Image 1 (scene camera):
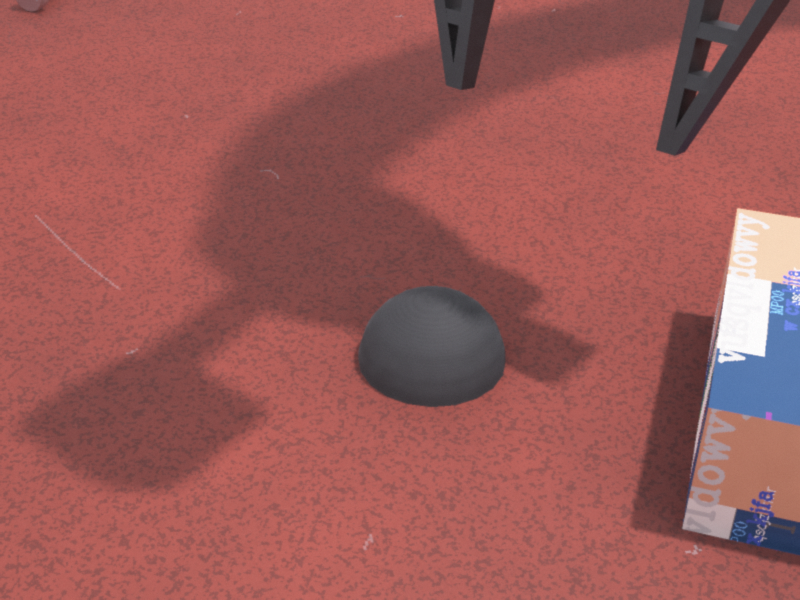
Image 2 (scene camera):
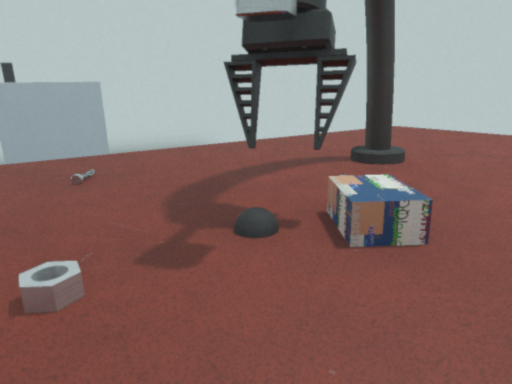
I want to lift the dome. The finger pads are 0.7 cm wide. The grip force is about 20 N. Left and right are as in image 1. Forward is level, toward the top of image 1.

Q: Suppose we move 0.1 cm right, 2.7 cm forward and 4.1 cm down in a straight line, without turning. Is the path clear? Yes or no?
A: Yes
